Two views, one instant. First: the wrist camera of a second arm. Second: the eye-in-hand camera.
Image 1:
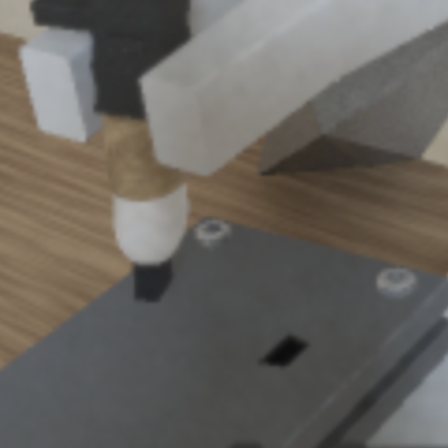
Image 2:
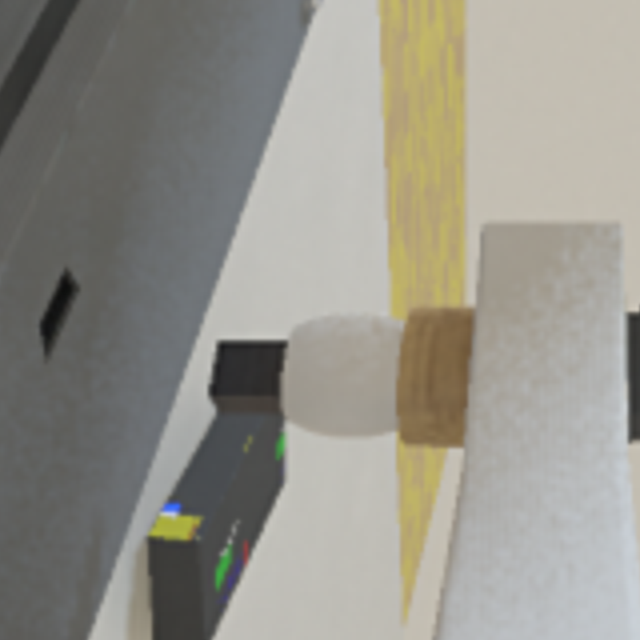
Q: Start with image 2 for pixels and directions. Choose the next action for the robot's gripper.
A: Swing the gripped fitting's tail end 5 deg toward the bottom of the picture and 5 deg away from the viewer, pivoting on its leading end. Turn it 17 deg clockwise, as seen from its tail end. Shift the gripped fitting 4 mm toward the top of the picture and 16 mm toward the viewer. Then push it straight in.
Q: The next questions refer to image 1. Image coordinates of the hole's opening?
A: (285, 351)
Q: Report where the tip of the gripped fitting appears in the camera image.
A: (155, 289)
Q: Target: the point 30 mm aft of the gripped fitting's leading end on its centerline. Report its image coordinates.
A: (143, 80)
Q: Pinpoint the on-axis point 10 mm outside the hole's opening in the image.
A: (278, 283)
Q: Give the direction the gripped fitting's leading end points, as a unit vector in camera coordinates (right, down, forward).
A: [0.00, 0.87, 0.50]
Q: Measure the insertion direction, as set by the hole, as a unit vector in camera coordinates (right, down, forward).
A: [0.08, 0.91, 0.42]
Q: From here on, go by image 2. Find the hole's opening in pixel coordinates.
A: (58, 310)
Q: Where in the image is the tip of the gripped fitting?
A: (217, 373)
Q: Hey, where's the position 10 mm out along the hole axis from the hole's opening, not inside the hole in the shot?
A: (187, 323)
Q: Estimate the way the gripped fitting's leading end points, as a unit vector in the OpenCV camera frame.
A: [-1.00, 0.00, 0.10]
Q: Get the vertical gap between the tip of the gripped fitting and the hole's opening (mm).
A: 8 mm
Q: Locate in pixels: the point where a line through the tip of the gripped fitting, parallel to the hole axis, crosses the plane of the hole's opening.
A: (121, 363)
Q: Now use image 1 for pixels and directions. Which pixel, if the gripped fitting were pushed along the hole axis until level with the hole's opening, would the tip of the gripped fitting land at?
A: (163, 345)
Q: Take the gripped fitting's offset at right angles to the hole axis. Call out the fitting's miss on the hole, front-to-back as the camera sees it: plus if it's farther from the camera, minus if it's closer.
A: +5 mm
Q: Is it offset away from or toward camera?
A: Away
